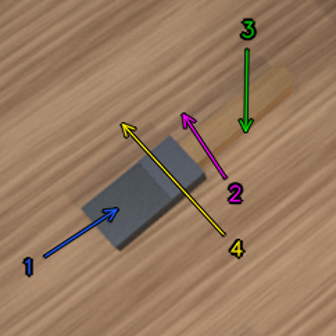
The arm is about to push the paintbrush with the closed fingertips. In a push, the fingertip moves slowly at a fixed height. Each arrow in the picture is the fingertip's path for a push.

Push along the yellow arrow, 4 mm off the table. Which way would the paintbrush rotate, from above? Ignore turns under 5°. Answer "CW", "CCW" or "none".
CW
